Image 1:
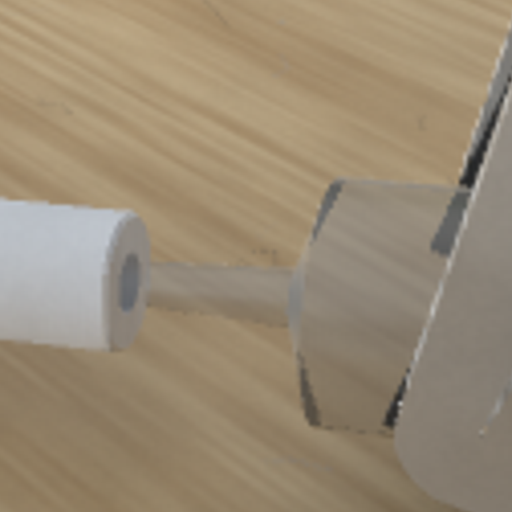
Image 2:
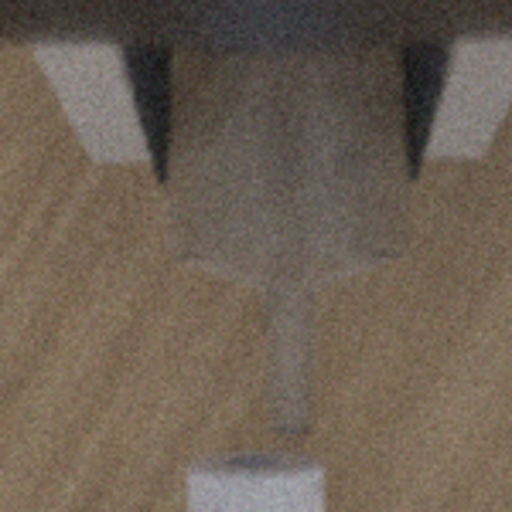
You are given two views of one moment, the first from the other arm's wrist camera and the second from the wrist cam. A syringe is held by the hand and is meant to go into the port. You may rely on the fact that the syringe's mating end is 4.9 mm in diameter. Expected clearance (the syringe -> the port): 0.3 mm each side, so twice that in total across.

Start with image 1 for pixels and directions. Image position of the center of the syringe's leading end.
(150, 284)
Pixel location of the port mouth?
(129, 282)
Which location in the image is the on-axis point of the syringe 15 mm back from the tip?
(322, 301)
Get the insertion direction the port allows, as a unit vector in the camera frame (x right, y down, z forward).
[-0.97, -0.09, 0.21]
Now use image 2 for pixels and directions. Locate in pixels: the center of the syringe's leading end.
(290, 430)
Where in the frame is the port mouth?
(255, 461)
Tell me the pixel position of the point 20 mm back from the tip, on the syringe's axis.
(288, 205)
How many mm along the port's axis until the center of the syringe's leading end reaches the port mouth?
3.4 mm
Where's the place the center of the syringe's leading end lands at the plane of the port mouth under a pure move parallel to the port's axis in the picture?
(291, 467)
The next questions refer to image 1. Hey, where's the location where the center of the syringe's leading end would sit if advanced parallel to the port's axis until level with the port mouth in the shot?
(113, 280)
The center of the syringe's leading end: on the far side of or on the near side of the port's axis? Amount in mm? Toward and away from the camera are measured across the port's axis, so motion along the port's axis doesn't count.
Near side, 4.4 mm
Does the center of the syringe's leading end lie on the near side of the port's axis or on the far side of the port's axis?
Near side
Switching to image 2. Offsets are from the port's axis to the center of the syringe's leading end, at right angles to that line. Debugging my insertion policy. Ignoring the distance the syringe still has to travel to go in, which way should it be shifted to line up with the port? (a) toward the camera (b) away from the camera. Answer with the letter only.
b
